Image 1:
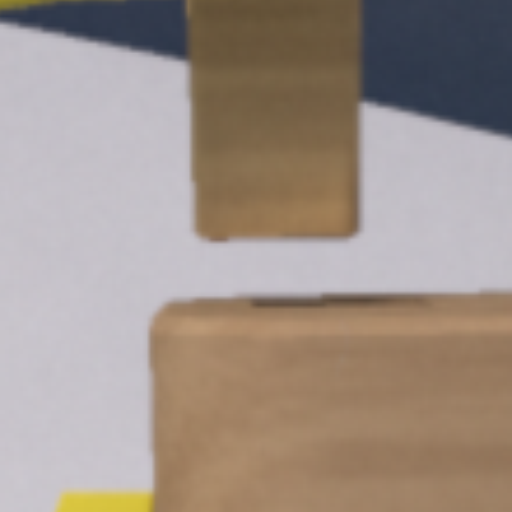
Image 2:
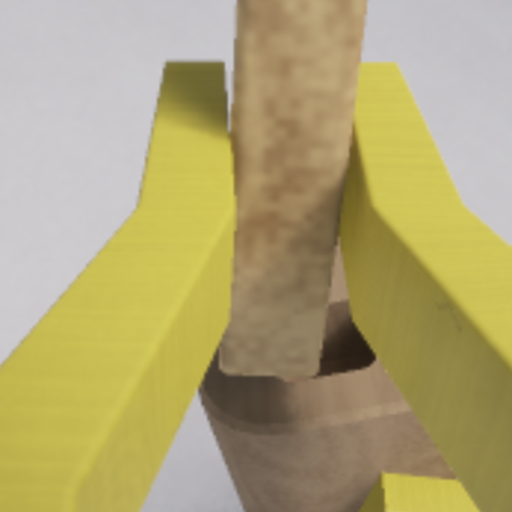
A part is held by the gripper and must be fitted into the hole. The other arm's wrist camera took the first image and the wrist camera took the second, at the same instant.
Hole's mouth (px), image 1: [338, 302]
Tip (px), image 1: [277, 220]
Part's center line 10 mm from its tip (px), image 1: [275, 49]
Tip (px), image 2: [269, 341]
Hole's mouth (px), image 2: [324, 339]
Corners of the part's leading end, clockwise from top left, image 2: [222, 303], [316, 307], [318, 380], [218, 376]
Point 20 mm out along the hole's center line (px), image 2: [286, 192]
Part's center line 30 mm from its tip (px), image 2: [292, 83]
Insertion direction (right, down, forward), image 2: [0.24, 0.80, 0.54]
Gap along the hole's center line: 4.6 mm
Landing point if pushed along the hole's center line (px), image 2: [278, 370]
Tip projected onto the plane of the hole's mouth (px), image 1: [279, 299]
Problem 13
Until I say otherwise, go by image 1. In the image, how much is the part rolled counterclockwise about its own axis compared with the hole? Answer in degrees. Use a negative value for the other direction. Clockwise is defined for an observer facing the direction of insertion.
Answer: -4
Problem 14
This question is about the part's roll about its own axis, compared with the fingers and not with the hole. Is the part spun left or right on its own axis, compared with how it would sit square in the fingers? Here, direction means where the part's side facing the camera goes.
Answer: Left
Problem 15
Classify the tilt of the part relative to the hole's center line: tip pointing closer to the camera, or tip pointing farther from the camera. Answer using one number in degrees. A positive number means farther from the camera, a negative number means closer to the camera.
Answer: 15
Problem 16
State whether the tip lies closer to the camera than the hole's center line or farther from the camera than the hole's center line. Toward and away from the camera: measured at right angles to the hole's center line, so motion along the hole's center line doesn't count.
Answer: Farther
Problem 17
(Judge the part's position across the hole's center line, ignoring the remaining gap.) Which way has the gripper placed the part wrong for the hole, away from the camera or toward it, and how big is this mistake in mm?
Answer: Away from the camera, 4.6 mm.
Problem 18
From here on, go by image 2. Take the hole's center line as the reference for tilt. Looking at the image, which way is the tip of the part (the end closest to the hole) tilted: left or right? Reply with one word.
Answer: left
